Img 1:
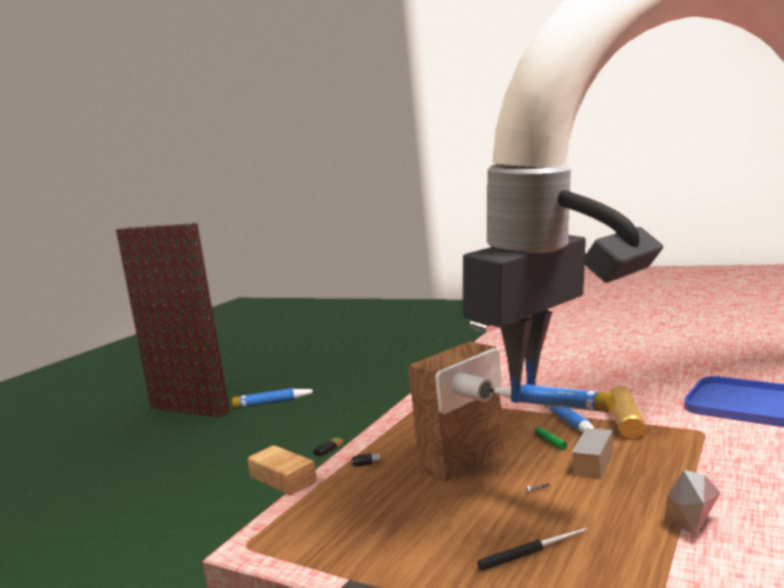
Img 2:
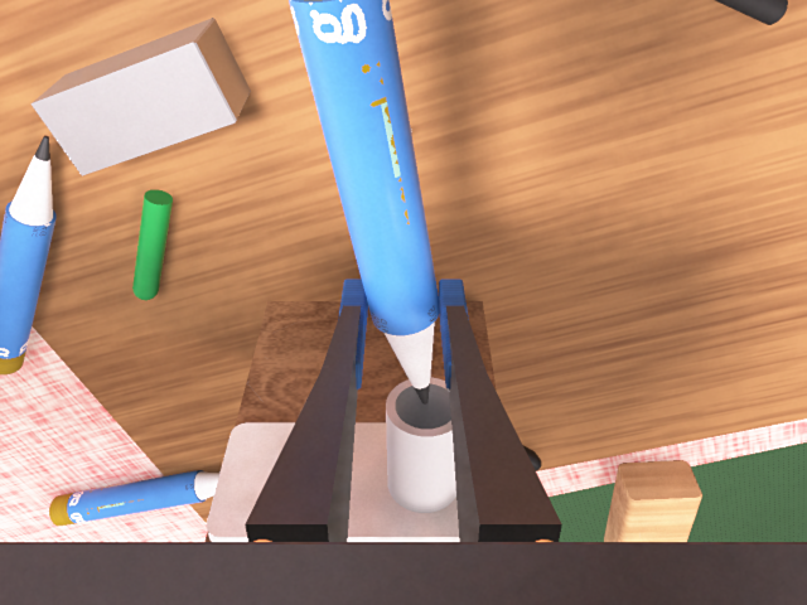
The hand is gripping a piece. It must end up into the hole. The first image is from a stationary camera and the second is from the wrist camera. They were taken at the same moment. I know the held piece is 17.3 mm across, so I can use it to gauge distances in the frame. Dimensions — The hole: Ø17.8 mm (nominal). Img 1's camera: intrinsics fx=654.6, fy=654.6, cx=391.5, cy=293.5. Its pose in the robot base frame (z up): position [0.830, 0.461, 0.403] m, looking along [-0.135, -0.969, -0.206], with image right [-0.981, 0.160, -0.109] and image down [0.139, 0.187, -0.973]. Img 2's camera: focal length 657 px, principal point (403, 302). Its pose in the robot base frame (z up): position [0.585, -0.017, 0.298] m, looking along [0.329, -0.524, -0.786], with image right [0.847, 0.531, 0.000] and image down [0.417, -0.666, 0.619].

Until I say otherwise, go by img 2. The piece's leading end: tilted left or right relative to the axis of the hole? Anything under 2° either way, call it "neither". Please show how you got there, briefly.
Leading end at (425, 401)
50 mm back along its center line: (396, 265)
If it were straight, that would be at (429, 256)
The difference has a component of 32.9 px left
At about 4.24 px/mm, that's 32.9 / 4.24 = 7.8 mm
Its rear end leans asin(7.8 / 50) = 9° that way, so its leading end points right
So: right
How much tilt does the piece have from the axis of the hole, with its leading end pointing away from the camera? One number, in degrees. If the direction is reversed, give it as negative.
4
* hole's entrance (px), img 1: (485, 390)
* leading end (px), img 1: (487, 389)
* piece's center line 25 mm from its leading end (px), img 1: (510, 392)
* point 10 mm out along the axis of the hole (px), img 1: (493, 392)
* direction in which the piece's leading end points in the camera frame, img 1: [-0.76, 0.00, 0.65]
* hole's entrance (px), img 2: (425, 405)
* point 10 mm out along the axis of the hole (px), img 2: (426, 380)
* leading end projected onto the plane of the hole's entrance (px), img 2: (424, 407)
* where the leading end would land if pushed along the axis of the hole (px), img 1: (485, 389)
